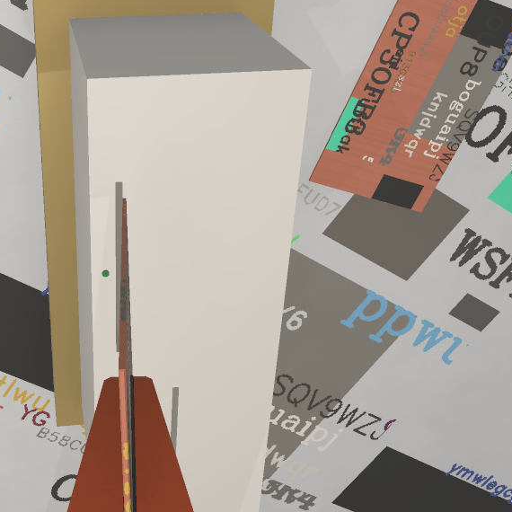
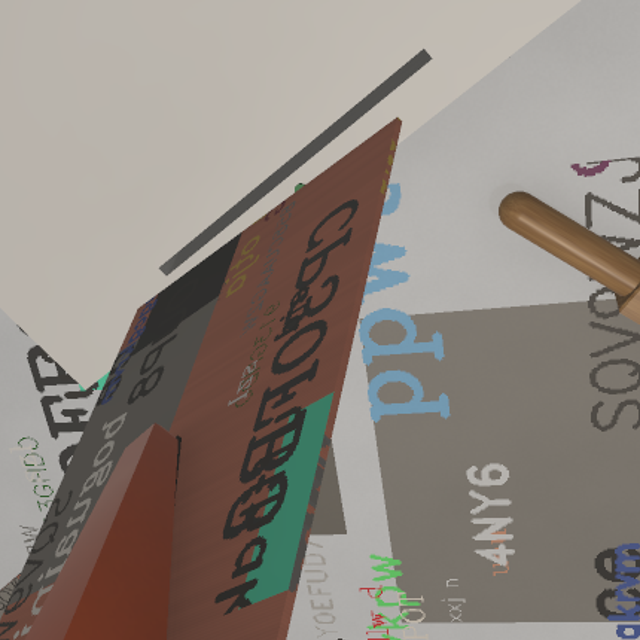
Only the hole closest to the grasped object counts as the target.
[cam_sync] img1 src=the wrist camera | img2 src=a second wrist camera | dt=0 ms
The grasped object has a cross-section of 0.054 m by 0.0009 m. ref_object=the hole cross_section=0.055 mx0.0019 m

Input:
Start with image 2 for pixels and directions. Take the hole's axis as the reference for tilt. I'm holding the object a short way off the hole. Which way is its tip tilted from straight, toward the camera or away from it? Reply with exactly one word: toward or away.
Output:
toward

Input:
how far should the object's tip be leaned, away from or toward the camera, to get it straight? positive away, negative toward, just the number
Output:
+14°

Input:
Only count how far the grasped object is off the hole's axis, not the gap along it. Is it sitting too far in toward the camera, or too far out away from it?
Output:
Too far out away from it

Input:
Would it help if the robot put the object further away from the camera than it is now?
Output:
No

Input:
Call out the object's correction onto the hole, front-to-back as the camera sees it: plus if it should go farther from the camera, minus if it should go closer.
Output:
-2.1 mm

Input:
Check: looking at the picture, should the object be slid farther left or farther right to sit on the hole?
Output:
Farther right

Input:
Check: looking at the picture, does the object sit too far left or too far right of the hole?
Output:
Too far left
